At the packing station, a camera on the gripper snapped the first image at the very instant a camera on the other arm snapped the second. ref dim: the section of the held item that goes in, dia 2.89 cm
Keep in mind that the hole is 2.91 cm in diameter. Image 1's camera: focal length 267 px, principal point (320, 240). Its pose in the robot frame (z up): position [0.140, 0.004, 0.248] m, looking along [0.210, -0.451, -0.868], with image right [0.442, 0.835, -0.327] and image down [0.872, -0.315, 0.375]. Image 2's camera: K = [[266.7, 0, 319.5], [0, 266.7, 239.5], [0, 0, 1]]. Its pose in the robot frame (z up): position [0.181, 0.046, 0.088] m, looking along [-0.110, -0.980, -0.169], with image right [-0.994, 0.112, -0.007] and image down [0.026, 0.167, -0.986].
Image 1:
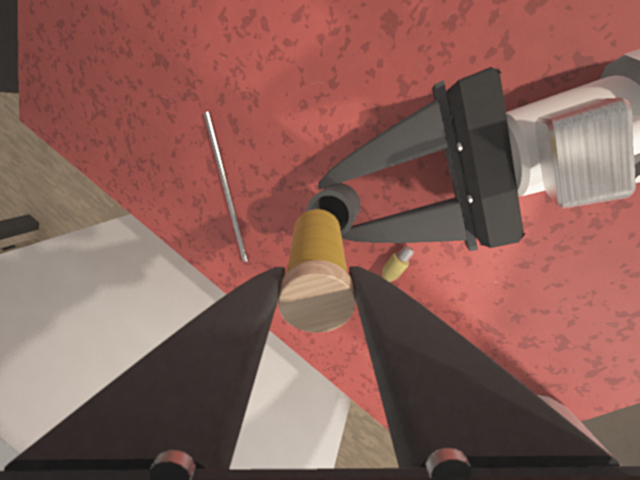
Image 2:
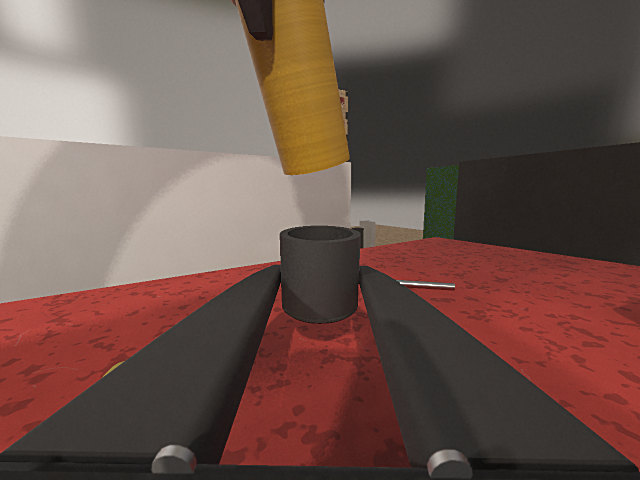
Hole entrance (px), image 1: (329, 215)
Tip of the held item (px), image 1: (316, 230)
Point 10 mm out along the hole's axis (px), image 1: (326, 218)
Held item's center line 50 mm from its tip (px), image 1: (316, 278)
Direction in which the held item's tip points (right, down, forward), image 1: [-0.01, -0.48, 0.88]
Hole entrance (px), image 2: (320, 232)
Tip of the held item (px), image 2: (316, 164)
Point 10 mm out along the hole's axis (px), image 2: (320, 210)
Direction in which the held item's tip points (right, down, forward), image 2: [0.22, 0.88, 0.43]
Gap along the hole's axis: 29.4 mm
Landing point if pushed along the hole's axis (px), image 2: (316, 232)
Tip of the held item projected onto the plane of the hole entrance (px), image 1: (328, 218)

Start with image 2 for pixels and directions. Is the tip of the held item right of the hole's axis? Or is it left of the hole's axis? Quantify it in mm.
Left, 1.8 mm

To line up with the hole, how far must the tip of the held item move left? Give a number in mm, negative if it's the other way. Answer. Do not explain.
-1.8

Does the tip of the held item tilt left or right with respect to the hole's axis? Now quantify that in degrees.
Right, 12.8°

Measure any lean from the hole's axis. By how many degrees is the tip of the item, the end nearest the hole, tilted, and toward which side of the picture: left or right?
12.8° to the right

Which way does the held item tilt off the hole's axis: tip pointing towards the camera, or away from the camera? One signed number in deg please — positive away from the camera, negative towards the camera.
12.6

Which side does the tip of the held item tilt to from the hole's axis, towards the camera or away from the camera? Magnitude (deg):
Away, 12.6°

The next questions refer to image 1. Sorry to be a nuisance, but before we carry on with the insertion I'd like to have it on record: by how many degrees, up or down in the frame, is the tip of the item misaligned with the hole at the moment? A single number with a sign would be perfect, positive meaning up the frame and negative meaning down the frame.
+7.5°

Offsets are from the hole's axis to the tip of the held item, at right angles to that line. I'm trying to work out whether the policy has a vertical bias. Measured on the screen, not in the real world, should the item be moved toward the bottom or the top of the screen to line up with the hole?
Top
